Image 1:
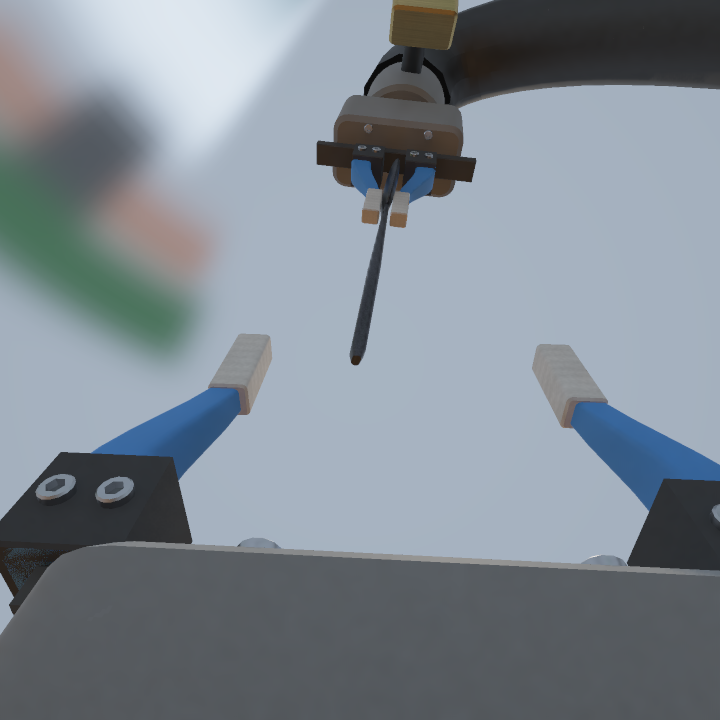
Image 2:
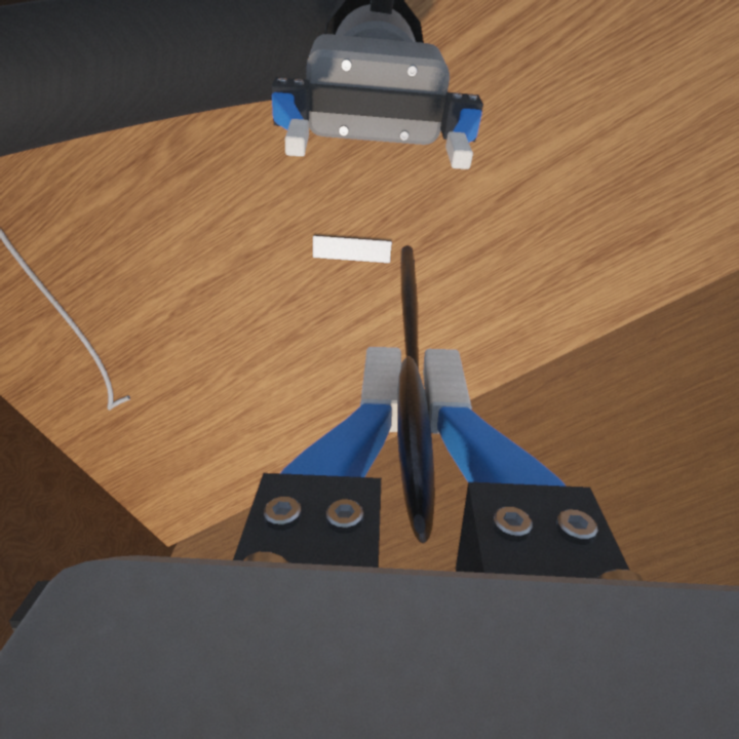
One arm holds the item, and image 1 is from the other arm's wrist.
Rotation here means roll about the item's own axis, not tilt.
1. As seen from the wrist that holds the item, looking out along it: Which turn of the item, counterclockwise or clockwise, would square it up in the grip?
Clockwise
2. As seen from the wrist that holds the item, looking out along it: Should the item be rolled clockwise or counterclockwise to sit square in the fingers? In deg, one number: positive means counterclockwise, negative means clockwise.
-10
